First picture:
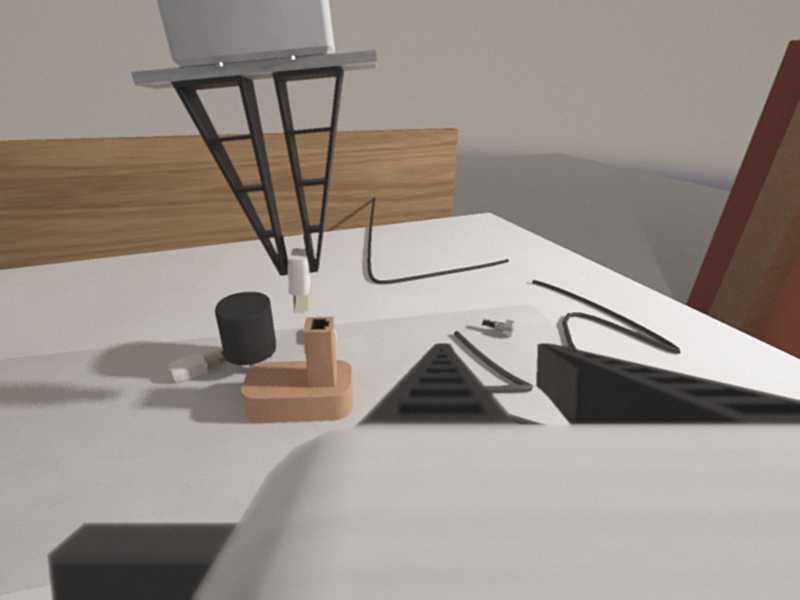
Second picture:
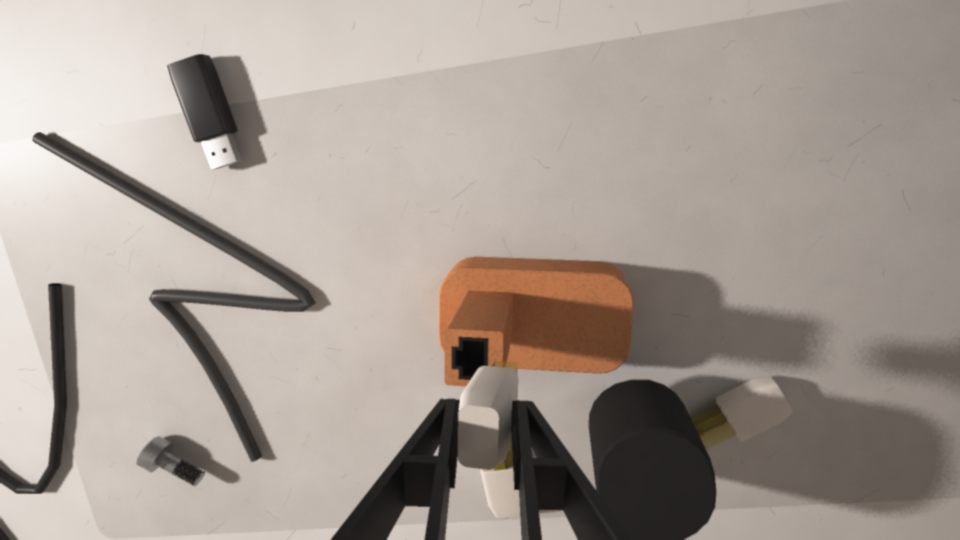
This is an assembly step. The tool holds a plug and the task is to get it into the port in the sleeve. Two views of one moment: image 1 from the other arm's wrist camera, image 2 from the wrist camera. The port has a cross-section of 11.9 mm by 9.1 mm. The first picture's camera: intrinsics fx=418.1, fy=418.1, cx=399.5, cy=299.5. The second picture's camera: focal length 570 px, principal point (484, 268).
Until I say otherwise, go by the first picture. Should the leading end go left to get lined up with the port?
no

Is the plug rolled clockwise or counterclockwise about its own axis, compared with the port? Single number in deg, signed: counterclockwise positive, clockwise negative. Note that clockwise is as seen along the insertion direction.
0

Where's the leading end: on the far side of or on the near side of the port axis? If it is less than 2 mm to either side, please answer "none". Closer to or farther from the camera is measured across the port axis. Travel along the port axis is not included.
far side

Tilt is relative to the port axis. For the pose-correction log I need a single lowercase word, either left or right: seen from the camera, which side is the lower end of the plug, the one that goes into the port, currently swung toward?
left

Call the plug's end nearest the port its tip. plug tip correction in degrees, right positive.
4

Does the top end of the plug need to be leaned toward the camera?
No

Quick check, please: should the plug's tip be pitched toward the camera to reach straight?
Yes
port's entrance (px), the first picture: (318, 324)
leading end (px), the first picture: (300, 308)
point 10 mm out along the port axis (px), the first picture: (317, 310)
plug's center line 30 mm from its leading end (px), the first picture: (299, 267)
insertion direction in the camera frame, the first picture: [-0.02, 0.88, 0.47]
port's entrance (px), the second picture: (473, 358)
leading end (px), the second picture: (505, 380)
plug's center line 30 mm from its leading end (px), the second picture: (485, 422)
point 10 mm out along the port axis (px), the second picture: (468, 372)
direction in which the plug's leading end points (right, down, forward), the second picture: [0.20, -0.14, 0.97]
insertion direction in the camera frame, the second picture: [0.12, -0.23, 0.97]
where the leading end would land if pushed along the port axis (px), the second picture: (508, 365)
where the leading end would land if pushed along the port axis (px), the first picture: (301, 323)
